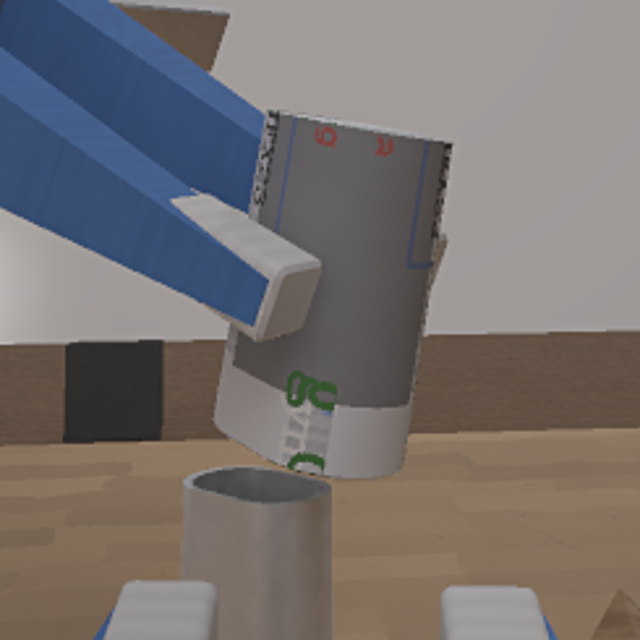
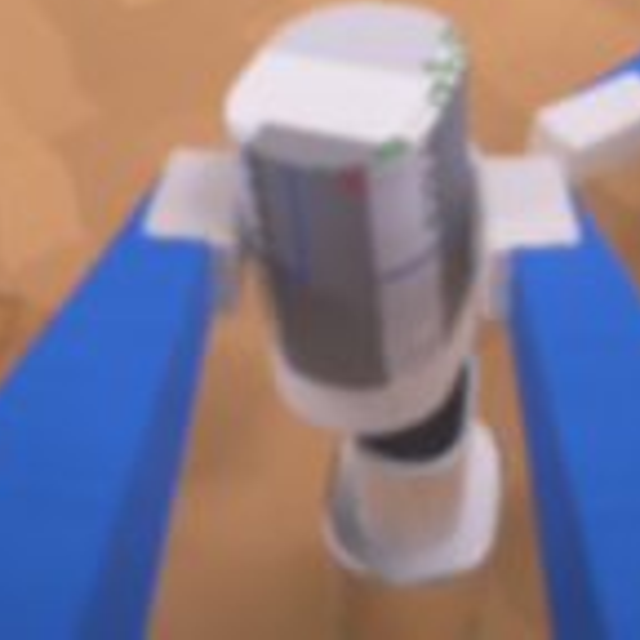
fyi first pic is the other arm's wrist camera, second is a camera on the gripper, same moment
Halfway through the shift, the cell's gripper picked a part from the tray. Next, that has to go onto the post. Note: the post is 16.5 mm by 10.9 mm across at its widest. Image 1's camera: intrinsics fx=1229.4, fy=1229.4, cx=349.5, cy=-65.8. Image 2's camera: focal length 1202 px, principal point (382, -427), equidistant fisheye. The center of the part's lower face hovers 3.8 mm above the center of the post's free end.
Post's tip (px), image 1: (256, 484)
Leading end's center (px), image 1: (306, 442)
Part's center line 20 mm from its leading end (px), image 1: (338, 249)
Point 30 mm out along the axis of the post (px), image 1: (257, 188)
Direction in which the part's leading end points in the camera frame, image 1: [-0.16, 0.98, -0.12]
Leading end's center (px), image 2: (377, 346)
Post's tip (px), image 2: (415, 399)
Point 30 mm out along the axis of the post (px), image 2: (417, 221)
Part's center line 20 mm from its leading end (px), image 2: (361, 199)
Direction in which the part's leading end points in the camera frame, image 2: [0.07, 0.97, 0.22]
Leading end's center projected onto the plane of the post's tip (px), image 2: (378, 365)
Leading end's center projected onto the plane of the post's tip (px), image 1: (306, 481)

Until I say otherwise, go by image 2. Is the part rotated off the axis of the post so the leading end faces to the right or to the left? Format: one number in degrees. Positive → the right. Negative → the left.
3

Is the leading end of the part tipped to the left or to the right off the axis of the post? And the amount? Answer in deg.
3° right

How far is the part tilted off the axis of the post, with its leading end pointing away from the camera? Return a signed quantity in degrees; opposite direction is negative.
-10

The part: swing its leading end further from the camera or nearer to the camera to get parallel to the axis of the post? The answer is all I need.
Further

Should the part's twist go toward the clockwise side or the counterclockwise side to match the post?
counterclockwise

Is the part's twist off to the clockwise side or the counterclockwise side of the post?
clockwise

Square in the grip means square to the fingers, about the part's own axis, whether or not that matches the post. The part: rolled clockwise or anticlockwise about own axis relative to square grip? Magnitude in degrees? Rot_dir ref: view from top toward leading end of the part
20° clockwise

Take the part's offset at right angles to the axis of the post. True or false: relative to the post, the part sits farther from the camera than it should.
True

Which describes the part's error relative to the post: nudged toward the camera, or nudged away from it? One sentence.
It's nudged away from the camera.

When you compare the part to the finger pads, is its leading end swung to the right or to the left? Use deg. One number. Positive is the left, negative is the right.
-5

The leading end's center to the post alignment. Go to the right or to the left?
Right
